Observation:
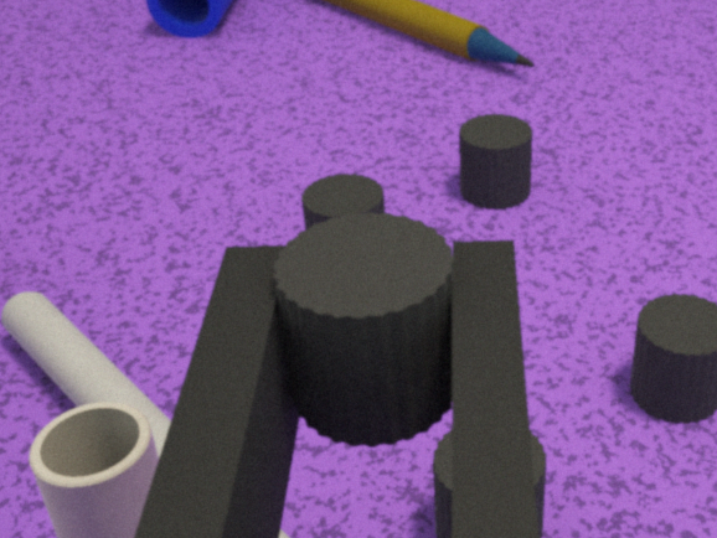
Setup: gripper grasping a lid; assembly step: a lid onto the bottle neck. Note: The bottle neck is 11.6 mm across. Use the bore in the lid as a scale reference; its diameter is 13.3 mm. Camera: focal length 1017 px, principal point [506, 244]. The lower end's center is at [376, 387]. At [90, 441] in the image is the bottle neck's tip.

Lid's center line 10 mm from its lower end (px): [369, 312]
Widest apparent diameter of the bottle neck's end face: 126 px
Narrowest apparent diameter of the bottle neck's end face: 77 px
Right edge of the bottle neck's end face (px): [150, 427]
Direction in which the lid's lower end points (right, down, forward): [0.00, 0.82, 0.58]
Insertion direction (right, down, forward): [-0.01, 0.82, 0.58]
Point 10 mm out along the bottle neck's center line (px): [67, 366]
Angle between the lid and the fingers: 90 degrees
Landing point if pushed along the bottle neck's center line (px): [377, 401]
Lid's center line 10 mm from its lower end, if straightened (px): [370, 312]

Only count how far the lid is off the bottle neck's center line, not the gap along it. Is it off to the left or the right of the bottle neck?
right

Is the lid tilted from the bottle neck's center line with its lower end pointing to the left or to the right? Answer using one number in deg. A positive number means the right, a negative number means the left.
1
